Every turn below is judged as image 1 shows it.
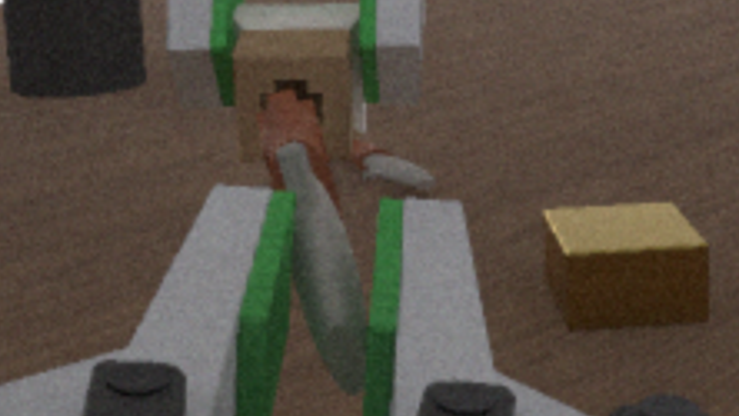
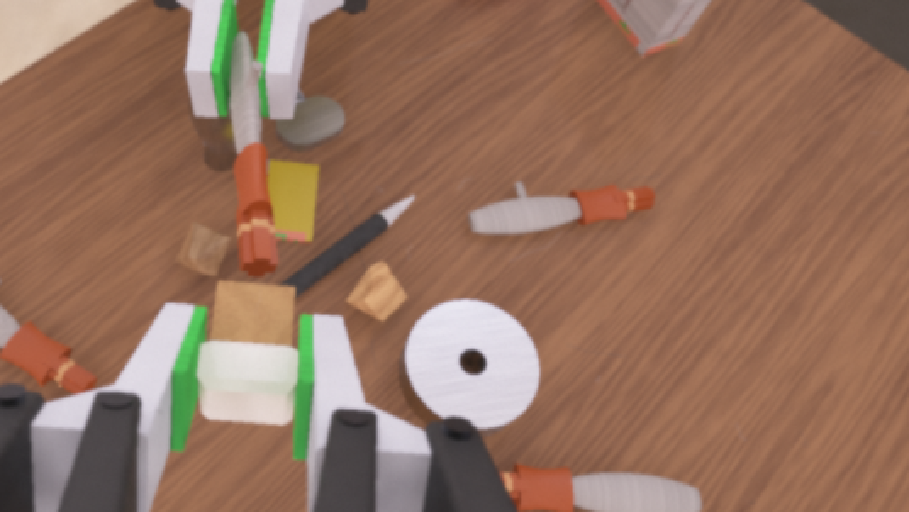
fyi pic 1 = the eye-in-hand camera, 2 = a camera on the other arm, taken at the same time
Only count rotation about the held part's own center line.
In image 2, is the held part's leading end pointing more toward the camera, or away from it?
toward
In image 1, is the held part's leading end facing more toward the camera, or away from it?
away
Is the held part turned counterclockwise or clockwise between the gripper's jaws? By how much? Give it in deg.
counterclockwise, 18 degrees
